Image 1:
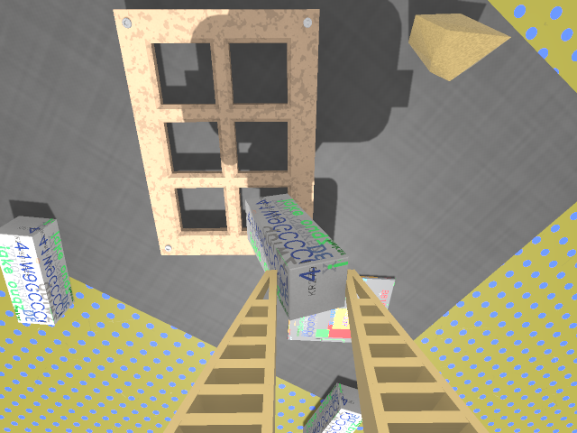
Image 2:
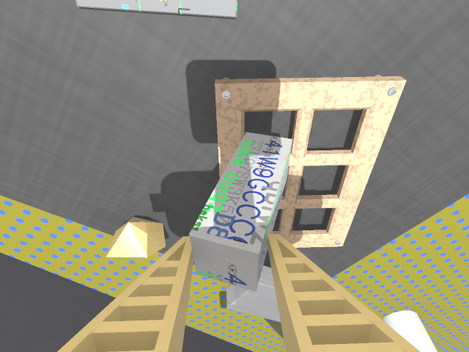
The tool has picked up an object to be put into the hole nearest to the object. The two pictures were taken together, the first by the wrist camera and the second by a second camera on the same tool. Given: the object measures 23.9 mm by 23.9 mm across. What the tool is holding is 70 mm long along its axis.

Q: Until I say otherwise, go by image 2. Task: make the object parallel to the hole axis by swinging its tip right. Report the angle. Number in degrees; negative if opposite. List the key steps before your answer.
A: Tip at [267, 154]
50 mm back along its center line: [240, 222]
If it were straight, that would be at [282, 226]
The difference has a component of 40.4 px left
At about 2.51 px/mm, that's 40.4 / 2.51 = 16.1 mm
Its tail end leans asin(16.1 / 50) = 19° that way, so its tip points right
=> -19

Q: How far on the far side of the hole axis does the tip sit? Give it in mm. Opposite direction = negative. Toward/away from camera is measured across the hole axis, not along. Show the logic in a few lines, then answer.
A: Image 2: tip at [267, 154], hole at [269, 136]
Image 1: tip at [267, 216], hole at [263, 211]
Let g be the gap along the axis, d the offset away from image 2's camera, and s the offset to the right in image 2
s ≈ -3.5 mm
In image 2 it looks 9.1 mm out along the axis: 0.53 g + 0.85 d + 0.02 s = 9.1
In image 1 it looks 2.4 mm out along the axis: 0.43 g - 0.83 d + 0.37 s = 2.4
Solving: g = 13.3 mm, d = 2.5 mm
=> +2.5

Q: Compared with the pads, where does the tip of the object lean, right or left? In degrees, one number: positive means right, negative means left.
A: +19
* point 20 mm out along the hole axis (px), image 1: [261, 226]
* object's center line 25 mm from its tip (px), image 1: [281, 236]
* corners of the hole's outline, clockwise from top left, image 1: [238, 188], [287, 188], [287, 232], [241, 232]
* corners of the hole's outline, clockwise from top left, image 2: [244, 113], [298, 112], [291, 156], [244, 157]
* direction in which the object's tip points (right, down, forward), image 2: [0.30, -0.60, 0.74]
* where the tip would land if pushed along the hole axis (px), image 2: [264, 141]
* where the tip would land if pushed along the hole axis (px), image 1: [268, 206]

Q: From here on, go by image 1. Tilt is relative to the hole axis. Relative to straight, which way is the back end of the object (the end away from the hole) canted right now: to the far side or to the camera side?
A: Camera side

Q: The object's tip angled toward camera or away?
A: away
